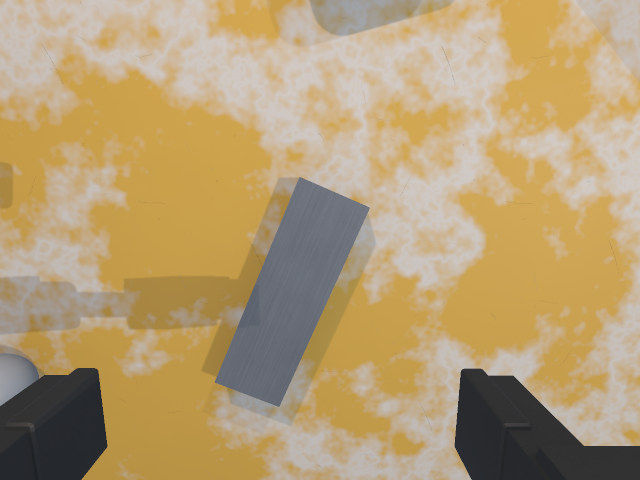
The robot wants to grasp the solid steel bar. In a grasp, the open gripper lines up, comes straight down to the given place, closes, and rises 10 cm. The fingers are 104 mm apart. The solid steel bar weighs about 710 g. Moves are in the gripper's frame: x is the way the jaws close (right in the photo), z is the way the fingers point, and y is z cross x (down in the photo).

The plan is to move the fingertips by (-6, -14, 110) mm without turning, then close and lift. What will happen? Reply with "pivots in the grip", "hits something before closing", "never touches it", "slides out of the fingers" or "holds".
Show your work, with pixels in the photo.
Open fingertips: (205, 266) and (374, 267)
Their height above the table: 6 mm
Way in: clear.
The fingers overlap it by 9 mm from their tips.
Width at the pads: 53 mm
Once gripped, the pads press on it about 15° from head-on.
Weight: about 710 g
Center of mass: (289, 294), 19 mm horizontally from the middle of where it's gripped
That's more twist than the pads can resist.
Answer: pivots in the grip

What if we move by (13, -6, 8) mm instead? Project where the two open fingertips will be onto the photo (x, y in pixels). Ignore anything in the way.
(160, 375) and (489, 375)

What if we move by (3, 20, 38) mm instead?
(174, 389) and (422, 389)

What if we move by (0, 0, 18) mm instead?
(136, 373) and (435, 374)

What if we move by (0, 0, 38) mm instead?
(163, 345) and (418, 346)
